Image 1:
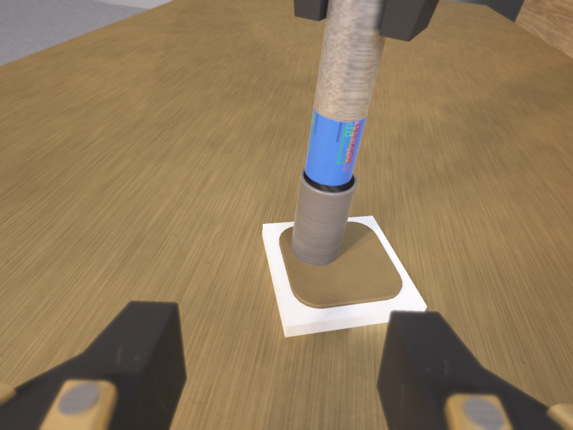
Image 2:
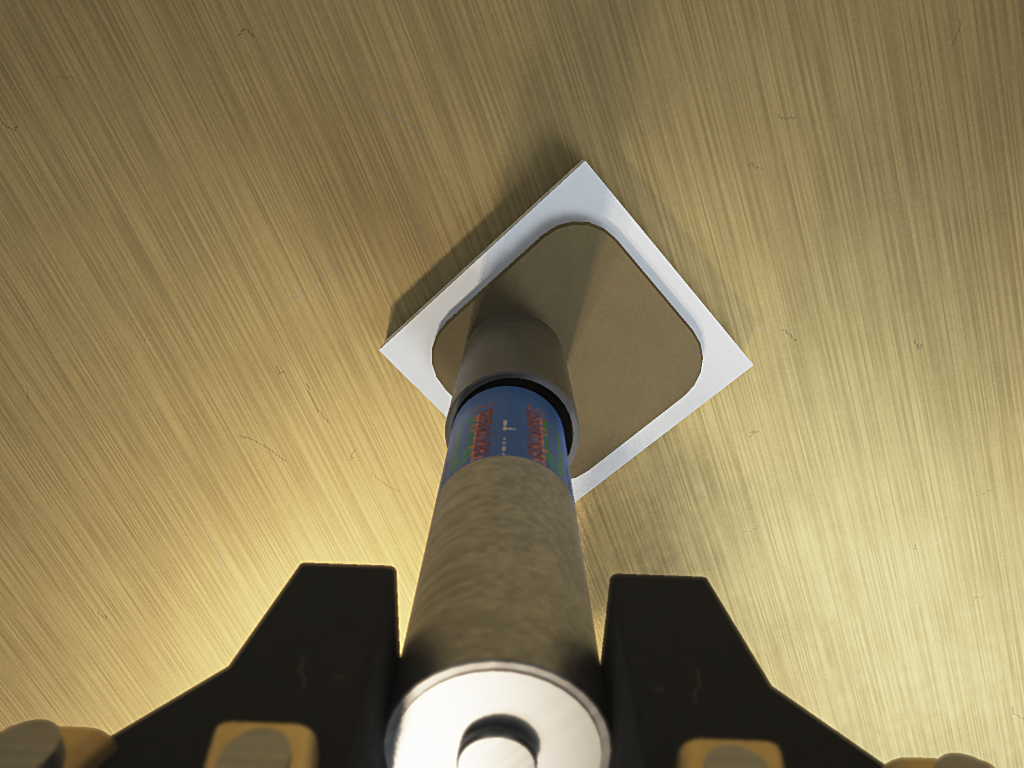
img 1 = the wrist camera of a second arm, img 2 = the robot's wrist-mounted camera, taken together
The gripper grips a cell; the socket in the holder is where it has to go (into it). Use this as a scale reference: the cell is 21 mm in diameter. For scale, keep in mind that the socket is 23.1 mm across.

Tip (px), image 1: (328,172)
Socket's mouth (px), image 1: (328,176)
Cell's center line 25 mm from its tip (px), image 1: (338,119)
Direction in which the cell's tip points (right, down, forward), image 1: [-0.09, 0.76, 0.65]
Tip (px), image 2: (507,438)
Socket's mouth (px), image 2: (512,435)
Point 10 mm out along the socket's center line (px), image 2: (511,458)
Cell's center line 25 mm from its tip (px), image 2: (505,505)
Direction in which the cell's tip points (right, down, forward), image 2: [0.01, -0.34, 0.94]
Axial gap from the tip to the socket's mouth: 1.9 mm
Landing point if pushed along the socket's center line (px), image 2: (507,434)
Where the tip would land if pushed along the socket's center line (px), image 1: (327,176)
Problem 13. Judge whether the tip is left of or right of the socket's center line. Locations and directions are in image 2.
Left
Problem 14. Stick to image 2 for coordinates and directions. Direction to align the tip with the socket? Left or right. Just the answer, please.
Right
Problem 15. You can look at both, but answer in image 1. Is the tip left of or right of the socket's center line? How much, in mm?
0.7 mm left
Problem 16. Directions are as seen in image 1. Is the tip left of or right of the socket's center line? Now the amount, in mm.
0.7 mm left
